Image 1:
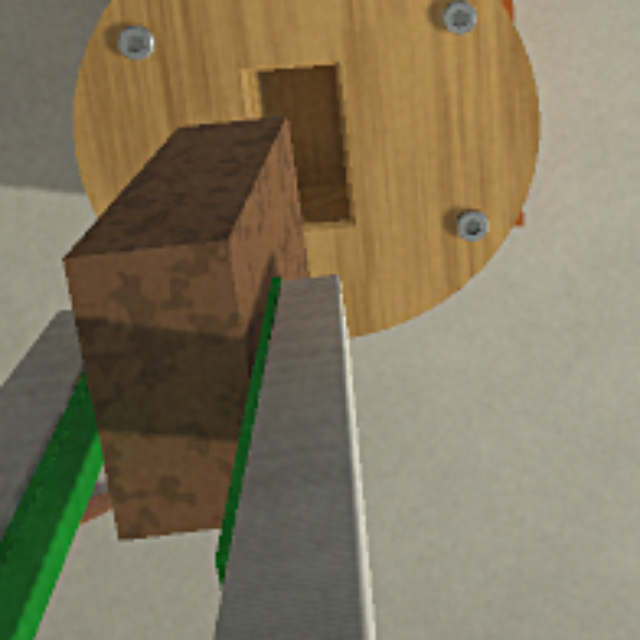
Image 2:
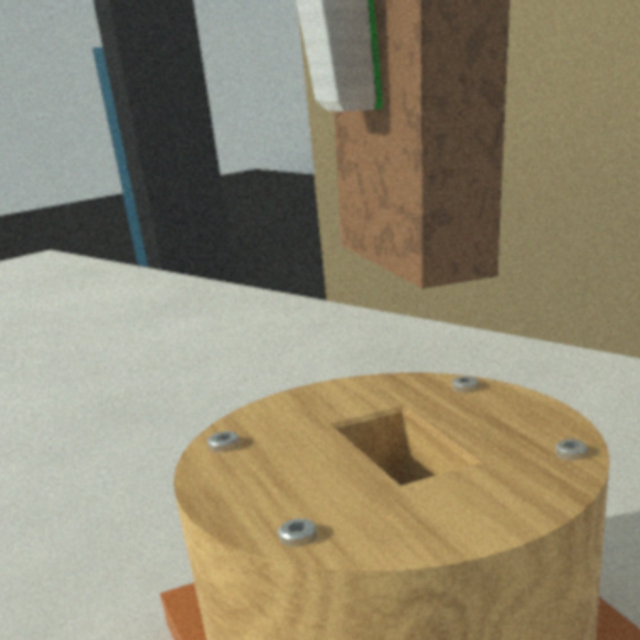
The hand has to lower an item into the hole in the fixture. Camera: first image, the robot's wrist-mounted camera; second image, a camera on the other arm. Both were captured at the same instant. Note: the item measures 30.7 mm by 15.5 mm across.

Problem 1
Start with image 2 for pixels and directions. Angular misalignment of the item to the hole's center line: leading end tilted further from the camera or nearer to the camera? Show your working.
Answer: If it were straight, the item would be seen about 76° from end-on
It's seen about 75° from end-on
Its tail end leans 76 - 75 = 1° nearer to the camera, so its leading end points further from the camera
So: further
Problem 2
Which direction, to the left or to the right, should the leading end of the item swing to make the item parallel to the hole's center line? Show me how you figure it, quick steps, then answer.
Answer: Leading end at (416, 260)
30 mm back along its center line: (414, 78)
If it were straight, that would be at (407, 77)
The difference has a component of 6.7 px to the right
At about 6.05 px/mm, that's 6.7 / 6.05 = 1.1 mm
Its tail end leans asin(1.1 / 30) = 2° that way, so its leading end points to the left
So: right
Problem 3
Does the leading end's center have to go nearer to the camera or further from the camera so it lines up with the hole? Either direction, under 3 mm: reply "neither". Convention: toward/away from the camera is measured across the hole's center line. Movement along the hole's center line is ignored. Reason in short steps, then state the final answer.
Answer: Image 2: leading end at (416, 260), hole at (402, 442)
Image 1: leading end at (248, 222), hole at (299, 149)
Let g be the gap along the axis, d the offset away from image 2's camera, and s the offset to the right in image 2
s ≈ 4.6 mm
In image 2 it looks 33.3 mm out along the axis: 0.9 g + 0.43 d - 0.01 s = 33.3
In image 1 it looks 11.9 mm out along the axis: 0.37 g + 0.92 d - 0.11 s = 11.9
Solving: g = 37.9 mm, d = -1.8 mm
So: neither
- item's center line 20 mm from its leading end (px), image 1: (219, 287)
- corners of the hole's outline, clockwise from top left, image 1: (246, 72), (334, 65), (350, 222), (265, 230)
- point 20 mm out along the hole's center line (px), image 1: (288, 192)
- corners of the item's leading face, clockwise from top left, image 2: (341, 245), (411, 236), (498, 276), (422, 288)
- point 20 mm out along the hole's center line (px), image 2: (396, 350)
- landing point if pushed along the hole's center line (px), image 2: (424, 444)
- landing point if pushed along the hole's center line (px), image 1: (279, 133)
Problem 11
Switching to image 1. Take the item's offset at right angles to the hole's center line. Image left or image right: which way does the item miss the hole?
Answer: Image left
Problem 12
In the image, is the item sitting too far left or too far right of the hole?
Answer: Left
